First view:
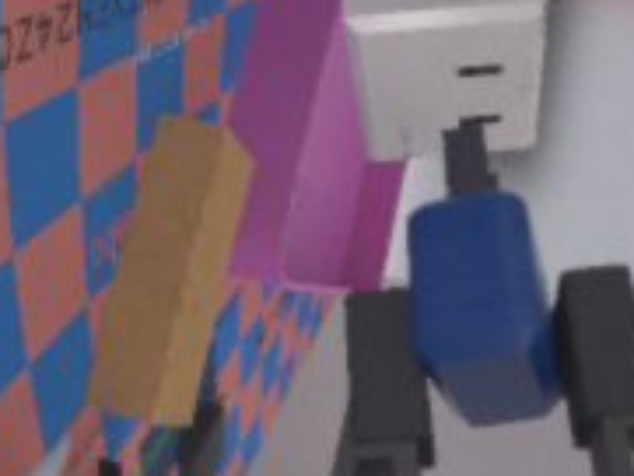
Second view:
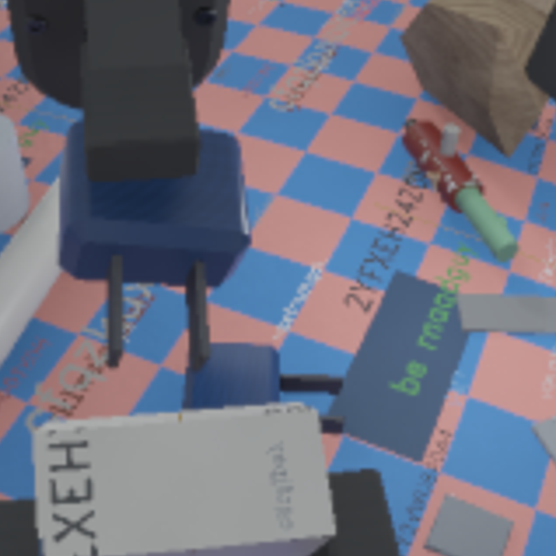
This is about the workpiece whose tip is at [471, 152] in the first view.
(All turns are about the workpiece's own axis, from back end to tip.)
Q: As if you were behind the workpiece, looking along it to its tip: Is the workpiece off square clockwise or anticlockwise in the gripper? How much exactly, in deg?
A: Anticlockwise, 11°
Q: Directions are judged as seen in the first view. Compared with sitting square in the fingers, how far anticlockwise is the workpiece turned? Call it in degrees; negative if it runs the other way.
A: +11
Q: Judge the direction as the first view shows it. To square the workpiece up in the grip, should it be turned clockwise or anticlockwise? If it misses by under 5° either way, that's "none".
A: Clockwise
